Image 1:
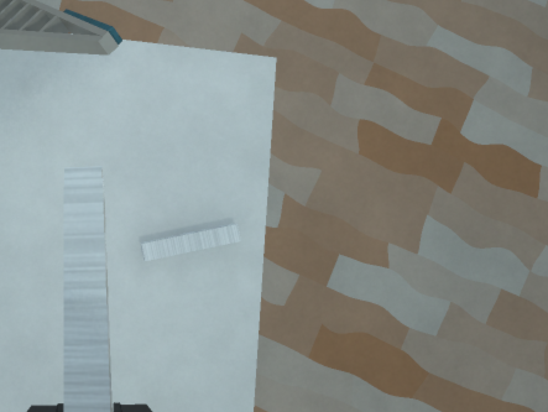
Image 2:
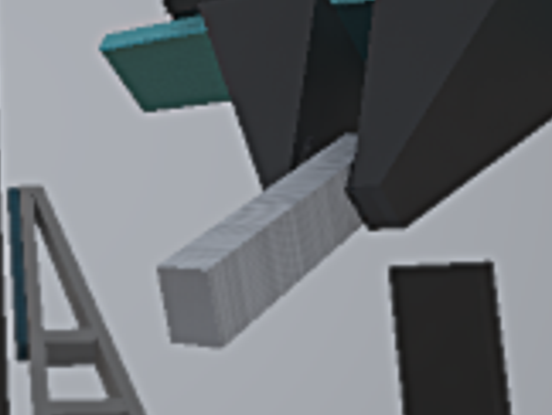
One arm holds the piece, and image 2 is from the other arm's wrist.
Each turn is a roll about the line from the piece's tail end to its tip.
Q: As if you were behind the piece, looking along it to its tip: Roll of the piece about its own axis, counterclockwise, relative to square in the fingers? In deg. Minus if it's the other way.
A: 4

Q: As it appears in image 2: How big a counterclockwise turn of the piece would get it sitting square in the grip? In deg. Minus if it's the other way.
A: 4

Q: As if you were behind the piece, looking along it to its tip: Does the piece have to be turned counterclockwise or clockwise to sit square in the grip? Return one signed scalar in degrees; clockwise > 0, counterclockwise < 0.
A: 4
